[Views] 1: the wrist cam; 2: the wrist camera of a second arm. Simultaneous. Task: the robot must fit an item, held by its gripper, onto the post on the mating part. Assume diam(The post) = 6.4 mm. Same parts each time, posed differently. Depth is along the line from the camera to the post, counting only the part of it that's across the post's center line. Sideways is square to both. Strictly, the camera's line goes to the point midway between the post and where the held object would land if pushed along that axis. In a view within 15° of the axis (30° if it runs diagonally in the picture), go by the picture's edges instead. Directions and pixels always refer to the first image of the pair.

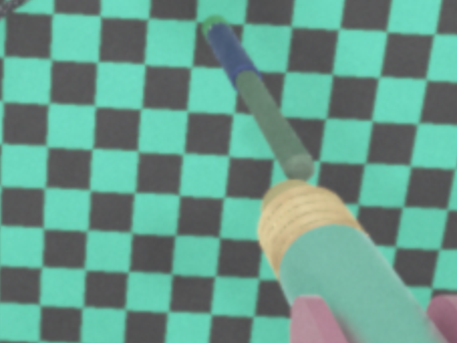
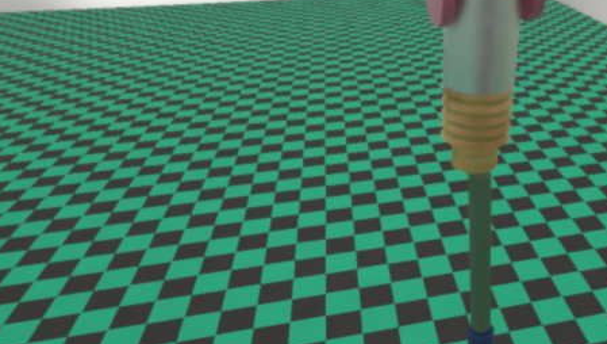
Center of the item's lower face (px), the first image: x=290, y=205
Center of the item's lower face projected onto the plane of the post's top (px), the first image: x=284, y=194
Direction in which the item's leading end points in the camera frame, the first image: [-0.05, -0.29, 0.96]
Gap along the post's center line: 5.0 mm

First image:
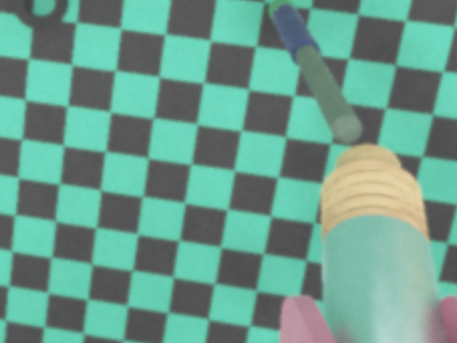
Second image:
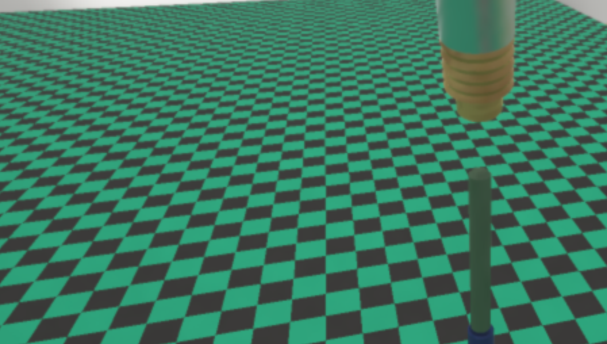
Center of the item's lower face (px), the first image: x=367, y=167
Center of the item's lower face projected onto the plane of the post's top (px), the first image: x=347, y=131
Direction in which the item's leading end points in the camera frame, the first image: [0.24, -0.52, 0.82]
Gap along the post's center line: 18.3 mm

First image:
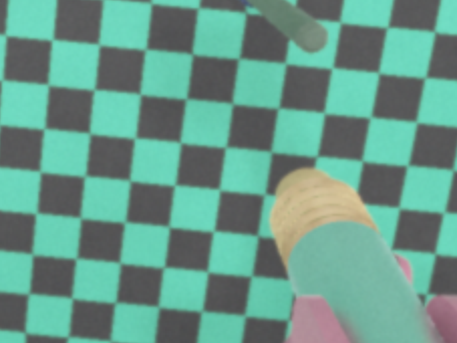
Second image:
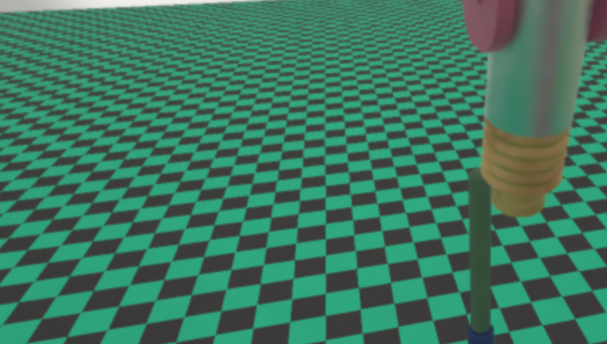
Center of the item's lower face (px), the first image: x=305, y=193
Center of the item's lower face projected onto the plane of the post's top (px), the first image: x=295, y=178
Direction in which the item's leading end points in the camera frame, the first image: [0.01, -0.36, 0.93]
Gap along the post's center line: 7.4 mm
